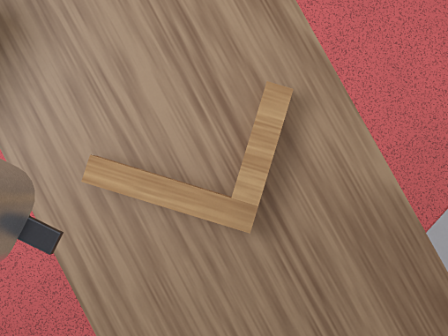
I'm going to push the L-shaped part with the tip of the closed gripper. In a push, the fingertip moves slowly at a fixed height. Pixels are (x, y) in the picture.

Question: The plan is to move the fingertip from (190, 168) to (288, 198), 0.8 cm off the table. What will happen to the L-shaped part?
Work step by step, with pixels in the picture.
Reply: In the picture, it goes mostly right.
The center of mass is at (208, 173).
The push's line passes through the center of mass.
Pushing right, through the center of mass, slides it with almost no turn.
Answer: It slides along with almost no turn.
